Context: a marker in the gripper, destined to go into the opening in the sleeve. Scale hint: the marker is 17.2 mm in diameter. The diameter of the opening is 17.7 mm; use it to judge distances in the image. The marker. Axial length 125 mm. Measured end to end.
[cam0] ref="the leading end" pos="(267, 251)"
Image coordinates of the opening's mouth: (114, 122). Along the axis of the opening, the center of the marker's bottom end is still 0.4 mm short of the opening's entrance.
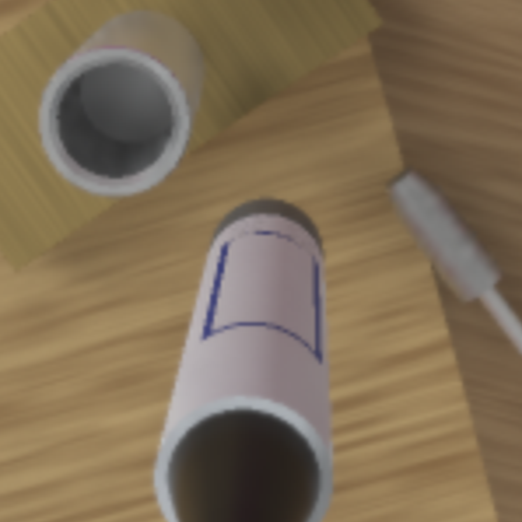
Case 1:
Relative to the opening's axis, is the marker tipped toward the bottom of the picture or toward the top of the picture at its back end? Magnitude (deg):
0 deg

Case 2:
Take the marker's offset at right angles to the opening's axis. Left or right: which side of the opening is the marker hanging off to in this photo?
right

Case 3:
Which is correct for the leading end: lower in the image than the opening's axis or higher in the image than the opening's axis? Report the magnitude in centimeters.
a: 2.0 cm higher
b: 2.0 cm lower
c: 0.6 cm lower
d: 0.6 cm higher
b

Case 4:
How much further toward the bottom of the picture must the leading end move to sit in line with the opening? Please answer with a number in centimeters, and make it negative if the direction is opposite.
-2.0

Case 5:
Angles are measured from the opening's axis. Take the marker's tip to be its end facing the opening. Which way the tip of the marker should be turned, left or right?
It should be turned to the left.

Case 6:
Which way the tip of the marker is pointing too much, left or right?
It points too much to the right.
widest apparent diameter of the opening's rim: 117 px
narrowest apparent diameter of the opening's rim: 114 px
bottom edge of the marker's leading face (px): (266, 299)
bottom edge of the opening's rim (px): (115, 179)
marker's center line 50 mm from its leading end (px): (257, 348)
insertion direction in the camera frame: [0.01, -0.32, 0.95]
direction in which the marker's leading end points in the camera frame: [0.05, -0.32, 0.95]
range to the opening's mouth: 23.5 cm
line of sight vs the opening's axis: 10 deg
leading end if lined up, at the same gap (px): (113, 122)
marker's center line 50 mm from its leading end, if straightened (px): (269, 349)
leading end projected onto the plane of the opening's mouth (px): (267, 251)
